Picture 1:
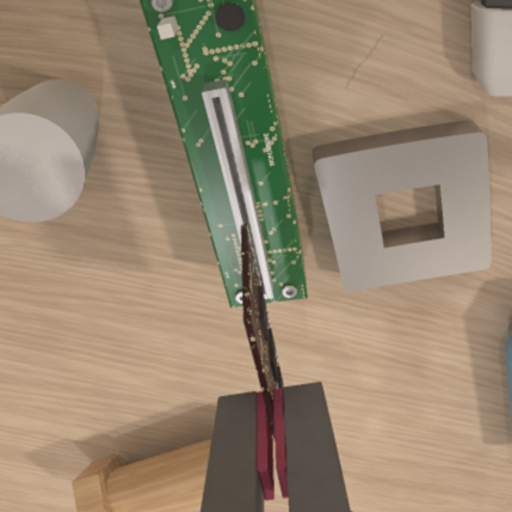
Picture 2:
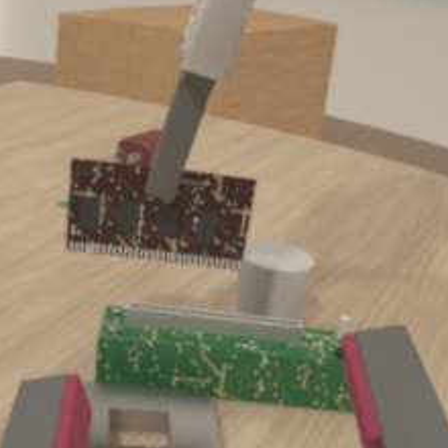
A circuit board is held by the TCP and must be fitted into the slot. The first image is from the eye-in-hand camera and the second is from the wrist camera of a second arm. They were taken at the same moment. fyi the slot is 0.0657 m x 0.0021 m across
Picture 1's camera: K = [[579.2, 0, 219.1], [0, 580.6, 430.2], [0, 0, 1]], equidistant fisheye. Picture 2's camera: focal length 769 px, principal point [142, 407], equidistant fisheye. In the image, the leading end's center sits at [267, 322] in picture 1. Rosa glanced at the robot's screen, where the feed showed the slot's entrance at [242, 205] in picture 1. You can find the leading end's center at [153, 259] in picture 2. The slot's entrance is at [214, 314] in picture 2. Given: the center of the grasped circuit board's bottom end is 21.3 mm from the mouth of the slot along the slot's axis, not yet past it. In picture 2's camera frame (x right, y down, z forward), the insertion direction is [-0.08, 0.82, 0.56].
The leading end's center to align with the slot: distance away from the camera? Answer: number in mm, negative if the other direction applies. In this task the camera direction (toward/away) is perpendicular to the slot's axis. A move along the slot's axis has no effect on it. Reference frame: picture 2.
3.3
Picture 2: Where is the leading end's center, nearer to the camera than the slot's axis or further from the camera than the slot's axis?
Nearer
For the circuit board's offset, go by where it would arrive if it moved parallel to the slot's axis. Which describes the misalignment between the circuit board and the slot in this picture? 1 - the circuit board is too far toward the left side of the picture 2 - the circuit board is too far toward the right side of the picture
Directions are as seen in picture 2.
1
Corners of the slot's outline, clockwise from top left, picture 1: [212, 100], [220, 99], [265, 292], [259, 292]
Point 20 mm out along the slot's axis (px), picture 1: [240, 246]
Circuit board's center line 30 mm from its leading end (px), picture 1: [272, 405]
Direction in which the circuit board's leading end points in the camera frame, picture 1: [0.01, -0.79, 0.62]
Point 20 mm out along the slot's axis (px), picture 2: [221, 267]
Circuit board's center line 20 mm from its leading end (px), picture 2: [159, 209]
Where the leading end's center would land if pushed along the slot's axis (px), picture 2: [148, 310]
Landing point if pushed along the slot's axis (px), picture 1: [266, 275]
